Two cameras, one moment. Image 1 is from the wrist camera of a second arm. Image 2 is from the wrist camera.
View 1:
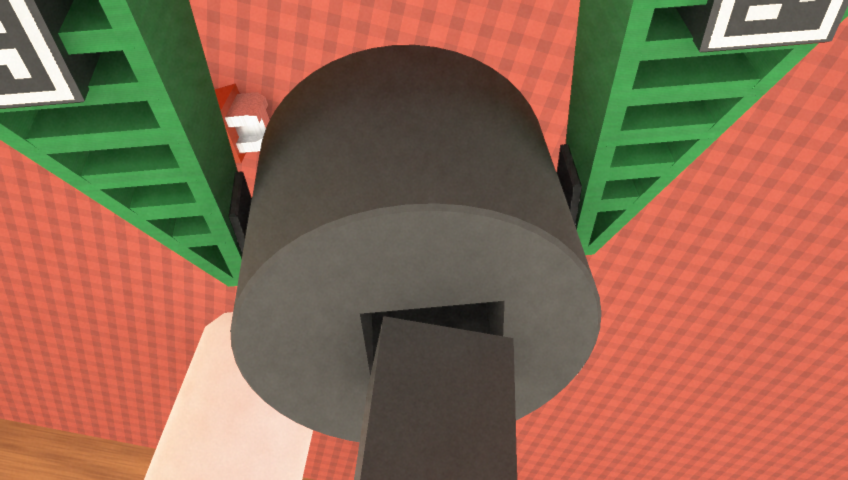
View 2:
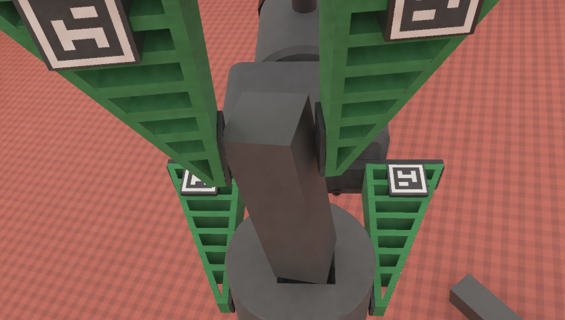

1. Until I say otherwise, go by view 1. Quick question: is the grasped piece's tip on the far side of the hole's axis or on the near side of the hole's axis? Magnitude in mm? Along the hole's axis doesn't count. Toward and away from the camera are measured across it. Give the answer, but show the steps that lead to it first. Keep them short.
View 1: tip at (436, 365), hole at (435, 352)
View 2: tip at (306, 257), hole at (306, 258)
Let g be the gap along the axis, d the offset away from view 1's camera, and s the offset to the right in view 1
s ≈ 0.0 mm
In view 1 it looks 1.9 mm out along the axis: 0.79 g + 0.62 d = 1.9
In view 2 it looks 0.3 mm out along the axis: 0.52 g - 0.85 d = 0.3
Solving: g = 1.8 mm, d = 0.8 mm
Answer: 0.8 mm to the far side
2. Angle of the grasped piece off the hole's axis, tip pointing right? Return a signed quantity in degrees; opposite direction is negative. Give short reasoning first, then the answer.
Tip at (436, 365)
10 mm back along its center line: (432, 424)
If it were straight, that would be at (442, 423)
The difference has a component of 10.2 px left
At about 7.14 px/mm, that's 10.2 / 7.14 = 1.4 mm
Its tail end leans asin(1.4 / 10) = 8° that way, so its tip points right
Answer: 8
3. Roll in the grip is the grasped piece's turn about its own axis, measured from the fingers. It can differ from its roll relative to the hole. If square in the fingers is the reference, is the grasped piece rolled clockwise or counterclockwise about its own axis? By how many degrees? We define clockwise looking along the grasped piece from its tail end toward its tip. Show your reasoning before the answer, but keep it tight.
Across its tip, its midline runs from (374, 355) to (497, 375)
Square in the fingers, that would run from (375, 368) to (498, 362)
So it's rolled about 20° clockwise
Answer: 20° clockwise
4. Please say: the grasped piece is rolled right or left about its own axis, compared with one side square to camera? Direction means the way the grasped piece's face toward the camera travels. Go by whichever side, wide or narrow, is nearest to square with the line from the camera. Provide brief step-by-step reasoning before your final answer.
Across its tip, its midline runs from (374, 355) to (497, 375)
Square to the camera, that would run from (374, 361) to (498, 370)
So it's rolled about 9° right
Answer: Right
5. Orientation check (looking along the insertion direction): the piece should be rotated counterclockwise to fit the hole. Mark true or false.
True
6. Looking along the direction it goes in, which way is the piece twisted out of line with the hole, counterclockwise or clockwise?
It's twisted 13° clockwise out of line.
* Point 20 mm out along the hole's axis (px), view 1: (448, 473)
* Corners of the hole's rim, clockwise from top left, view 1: (359, 313), (504, 300), (501, 386), (374, 398)
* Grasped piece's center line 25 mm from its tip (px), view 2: (294, 217)
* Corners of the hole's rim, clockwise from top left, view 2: (279, 234), (333, 234), (335, 284), (276, 283)
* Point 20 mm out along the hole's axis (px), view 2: (305, 226)
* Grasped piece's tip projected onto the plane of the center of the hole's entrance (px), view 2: (306, 260)
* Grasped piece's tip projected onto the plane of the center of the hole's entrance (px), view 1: (435, 355)
